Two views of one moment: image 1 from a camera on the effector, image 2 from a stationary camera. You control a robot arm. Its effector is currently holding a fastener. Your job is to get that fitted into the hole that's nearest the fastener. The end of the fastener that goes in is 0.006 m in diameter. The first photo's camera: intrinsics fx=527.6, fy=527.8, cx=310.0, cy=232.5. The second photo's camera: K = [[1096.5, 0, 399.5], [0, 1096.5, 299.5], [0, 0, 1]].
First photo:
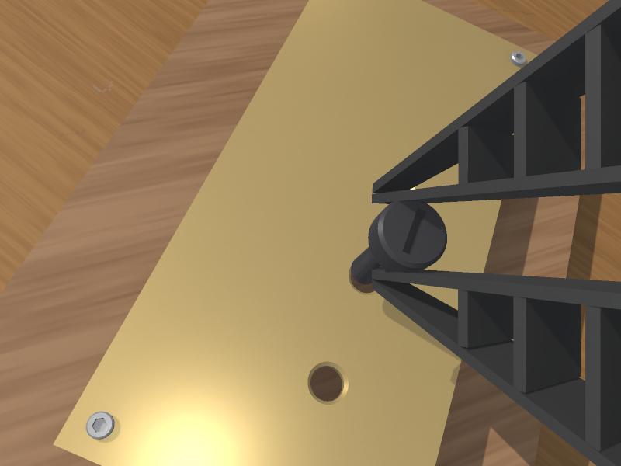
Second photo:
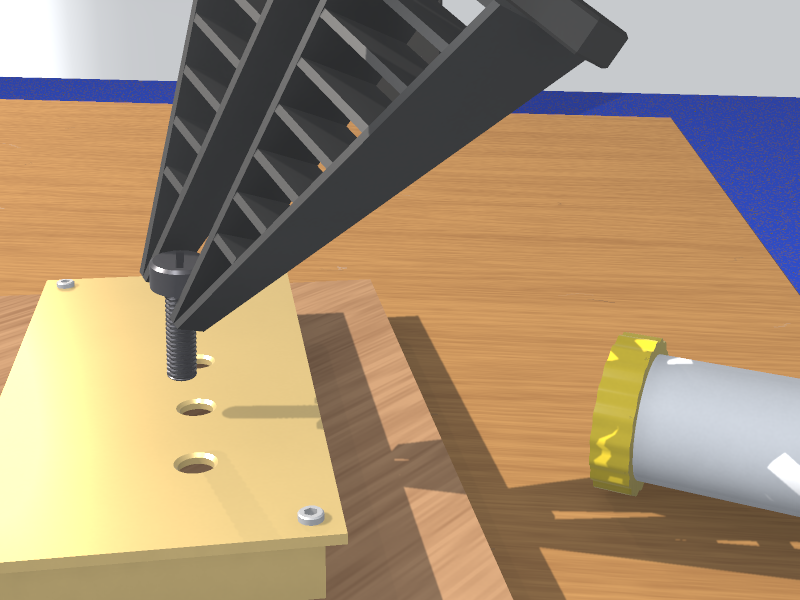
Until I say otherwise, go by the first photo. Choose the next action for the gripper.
Tilt the fastener's top 5° up in the image, pivoting on its tip. Move the fastener 3.2 mm right and 1.8 mm up in the image. Then push it straight in.
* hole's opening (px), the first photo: [366, 277]
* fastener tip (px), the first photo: [364, 270]
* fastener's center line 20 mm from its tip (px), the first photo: [403, 240]
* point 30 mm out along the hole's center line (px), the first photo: [422, 218]
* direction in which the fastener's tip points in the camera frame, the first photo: [-0.22, 0.31, 0.93]
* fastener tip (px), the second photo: [182, 374]
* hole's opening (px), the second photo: [196, 407]
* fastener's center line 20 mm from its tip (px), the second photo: [180, 282]
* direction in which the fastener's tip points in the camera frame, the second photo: [-0.06, 0.91, 0.41]
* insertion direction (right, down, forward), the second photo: [-0.01, 0.94, 0.34]
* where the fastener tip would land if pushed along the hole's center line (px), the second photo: [184, 413]
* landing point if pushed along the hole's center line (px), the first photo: [352, 283]
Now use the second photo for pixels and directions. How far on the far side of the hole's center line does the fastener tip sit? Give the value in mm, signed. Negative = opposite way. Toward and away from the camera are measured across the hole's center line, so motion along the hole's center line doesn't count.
-2.7
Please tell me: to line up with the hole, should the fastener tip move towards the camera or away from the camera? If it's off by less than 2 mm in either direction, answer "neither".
away
